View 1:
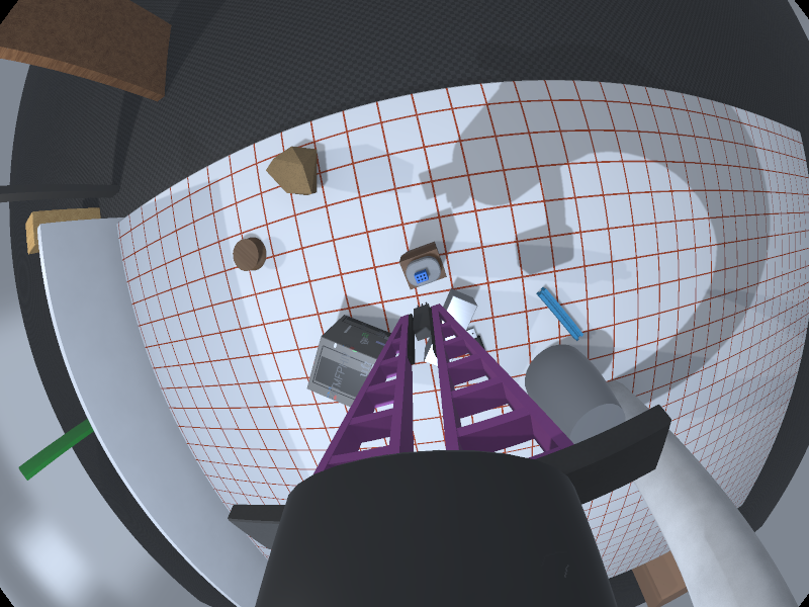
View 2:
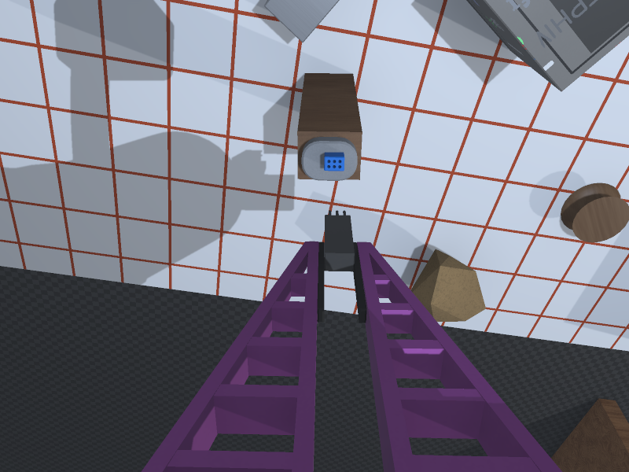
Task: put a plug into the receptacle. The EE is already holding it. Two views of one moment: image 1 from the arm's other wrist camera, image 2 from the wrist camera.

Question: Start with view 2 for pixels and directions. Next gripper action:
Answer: It's lined up and straight, so push it straight in.
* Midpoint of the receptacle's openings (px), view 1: [421, 277]
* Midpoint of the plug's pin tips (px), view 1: [422, 306]
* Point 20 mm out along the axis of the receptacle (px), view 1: [421, 285]
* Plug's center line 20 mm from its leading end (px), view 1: [423, 320]
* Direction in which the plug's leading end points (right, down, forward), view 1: [0.03, -0.36, 0.93]
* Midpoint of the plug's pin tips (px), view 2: [337, 214]
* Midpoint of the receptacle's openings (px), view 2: [334, 164]
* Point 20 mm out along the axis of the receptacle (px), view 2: [335, 178]
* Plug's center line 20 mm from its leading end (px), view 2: [338, 240]
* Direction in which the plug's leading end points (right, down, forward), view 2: [0.02, -0.45, 0.90]
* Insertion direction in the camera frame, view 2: [0.02, -0.45, 0.90]
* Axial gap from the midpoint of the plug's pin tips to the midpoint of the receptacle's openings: 58 mm
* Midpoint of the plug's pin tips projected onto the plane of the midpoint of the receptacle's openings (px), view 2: [334, 163]
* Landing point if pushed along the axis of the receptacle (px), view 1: [421, 278]
